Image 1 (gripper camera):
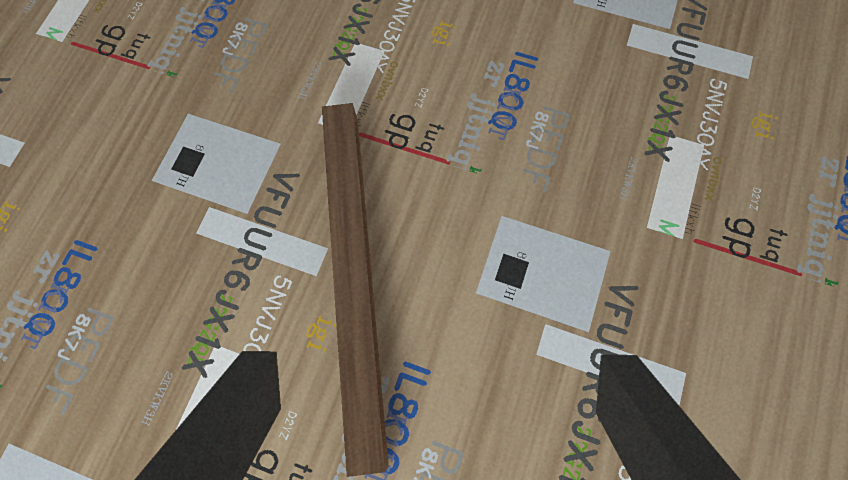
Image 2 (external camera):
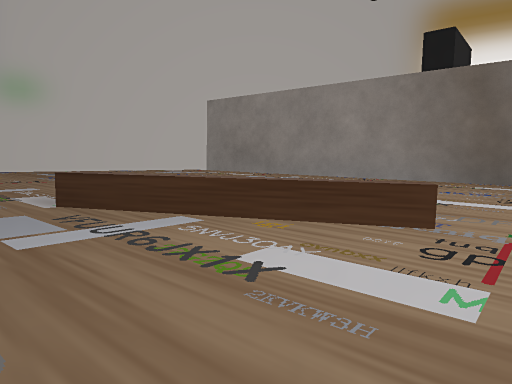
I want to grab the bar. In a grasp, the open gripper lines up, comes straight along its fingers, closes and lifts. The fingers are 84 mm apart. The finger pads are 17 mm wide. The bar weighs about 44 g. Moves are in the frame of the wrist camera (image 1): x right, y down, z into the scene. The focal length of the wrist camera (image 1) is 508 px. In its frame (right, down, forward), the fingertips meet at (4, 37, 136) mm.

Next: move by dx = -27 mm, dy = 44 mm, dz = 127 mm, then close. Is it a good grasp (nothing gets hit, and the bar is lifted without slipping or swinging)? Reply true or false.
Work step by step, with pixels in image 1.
Open fingertips: (296, 396) and (459, 398)
Their height above the table: 10 mm
Way in: clear.
The fingers overlap it by 17 mm from their tips.
Width at the pads: 22 mm
Once gripped, the pads press on it head-on.
Weight: about 44 g
Center of mass: (352, 274)
The pads can hold that.
Answer: true

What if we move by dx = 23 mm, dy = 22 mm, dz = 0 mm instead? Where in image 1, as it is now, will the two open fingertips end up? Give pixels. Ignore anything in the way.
(366, 458) and (683, 463)

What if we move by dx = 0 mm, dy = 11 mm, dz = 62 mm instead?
(325, 363) and (541, 365)
